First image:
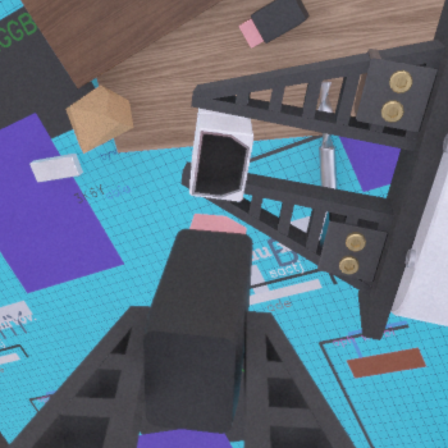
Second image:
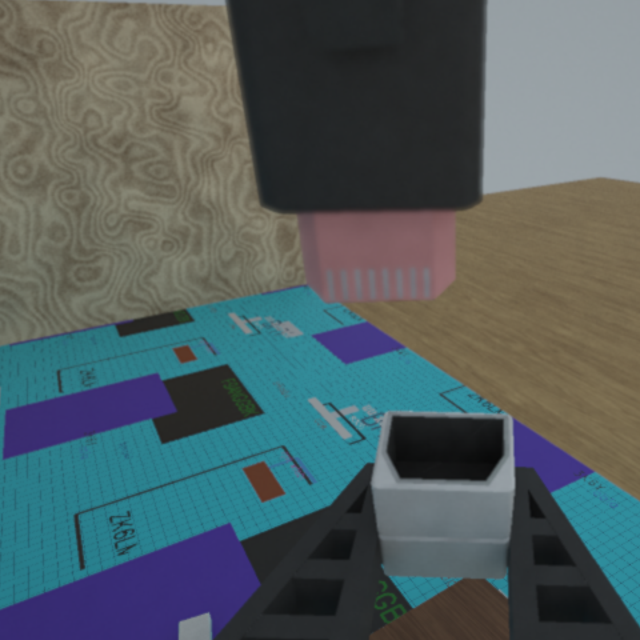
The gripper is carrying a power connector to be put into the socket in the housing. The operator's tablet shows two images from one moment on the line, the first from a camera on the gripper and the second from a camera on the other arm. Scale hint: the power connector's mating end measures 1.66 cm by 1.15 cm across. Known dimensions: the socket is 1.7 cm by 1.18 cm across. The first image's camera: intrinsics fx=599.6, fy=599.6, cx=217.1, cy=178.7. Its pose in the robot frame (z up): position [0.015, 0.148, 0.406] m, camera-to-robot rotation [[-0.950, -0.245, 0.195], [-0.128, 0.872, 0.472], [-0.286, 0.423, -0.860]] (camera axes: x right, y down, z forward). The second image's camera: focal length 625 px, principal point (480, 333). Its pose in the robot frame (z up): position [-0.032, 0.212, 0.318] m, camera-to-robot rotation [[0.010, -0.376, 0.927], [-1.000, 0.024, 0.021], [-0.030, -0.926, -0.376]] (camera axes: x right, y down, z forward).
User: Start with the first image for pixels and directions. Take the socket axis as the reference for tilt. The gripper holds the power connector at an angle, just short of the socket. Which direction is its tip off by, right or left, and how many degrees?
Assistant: Right, 8 degrees

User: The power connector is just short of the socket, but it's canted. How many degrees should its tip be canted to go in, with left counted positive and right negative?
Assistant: +8°
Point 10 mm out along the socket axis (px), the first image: (221, 182)
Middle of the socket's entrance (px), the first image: (221, 166)
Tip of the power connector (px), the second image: (382, 278)

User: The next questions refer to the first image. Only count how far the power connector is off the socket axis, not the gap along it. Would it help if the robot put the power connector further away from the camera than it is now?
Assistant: No

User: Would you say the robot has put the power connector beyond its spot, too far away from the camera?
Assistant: Yes
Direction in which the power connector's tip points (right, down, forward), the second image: [-0.02, 0.85, 0.52]
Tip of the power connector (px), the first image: (219, 248)
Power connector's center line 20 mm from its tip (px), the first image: (207, 301)
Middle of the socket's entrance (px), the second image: (445, 447)
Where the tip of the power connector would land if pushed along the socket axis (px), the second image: (397, 447)

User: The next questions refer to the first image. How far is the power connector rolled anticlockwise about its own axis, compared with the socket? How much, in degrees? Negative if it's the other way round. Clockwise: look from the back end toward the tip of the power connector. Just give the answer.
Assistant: 7

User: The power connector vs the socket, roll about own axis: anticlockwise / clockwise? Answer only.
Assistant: Anticlockwise

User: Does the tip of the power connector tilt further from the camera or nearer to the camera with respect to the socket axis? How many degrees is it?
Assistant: 1° further
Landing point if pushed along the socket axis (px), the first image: (218, 189)
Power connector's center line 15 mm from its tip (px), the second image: (373, 147)
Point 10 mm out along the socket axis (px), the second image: (444, 398)

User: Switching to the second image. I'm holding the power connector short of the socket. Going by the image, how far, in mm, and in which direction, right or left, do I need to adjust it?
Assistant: 7 mm, right

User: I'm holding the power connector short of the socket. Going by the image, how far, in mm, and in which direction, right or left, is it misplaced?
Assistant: 7 mm, left
